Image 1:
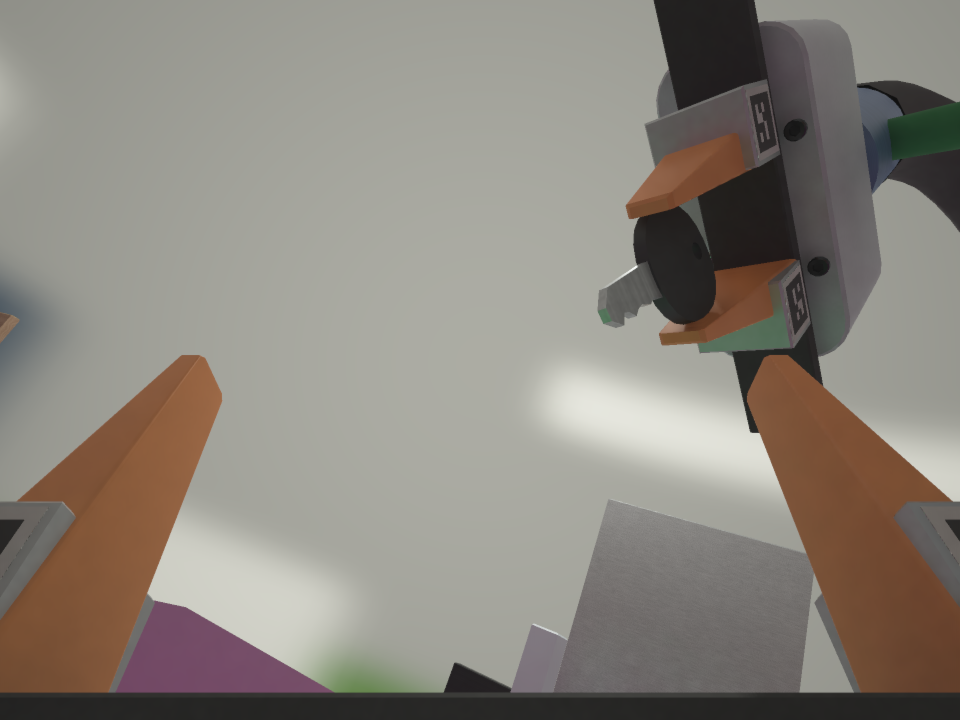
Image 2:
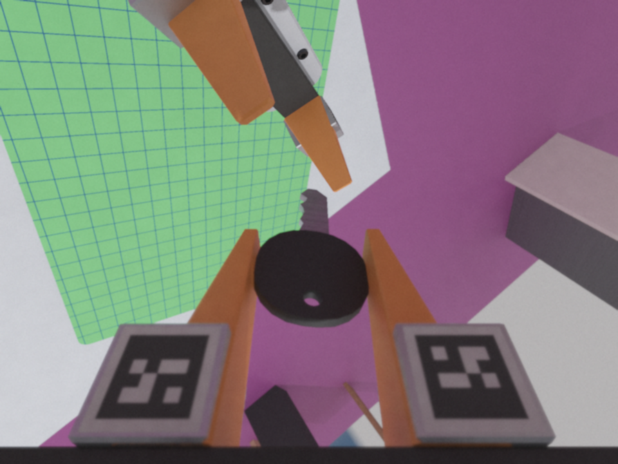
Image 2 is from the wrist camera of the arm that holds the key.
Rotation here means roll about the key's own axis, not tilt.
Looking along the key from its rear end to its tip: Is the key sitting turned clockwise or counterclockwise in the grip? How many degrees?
10.0° clockwise
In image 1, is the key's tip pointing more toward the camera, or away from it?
toward
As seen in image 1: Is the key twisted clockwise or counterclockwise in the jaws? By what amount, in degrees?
10.0° counterclockwise
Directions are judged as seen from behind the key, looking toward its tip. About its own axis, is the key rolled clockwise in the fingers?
yes
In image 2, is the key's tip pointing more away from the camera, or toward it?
away
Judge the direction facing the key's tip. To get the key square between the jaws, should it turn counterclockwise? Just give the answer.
no
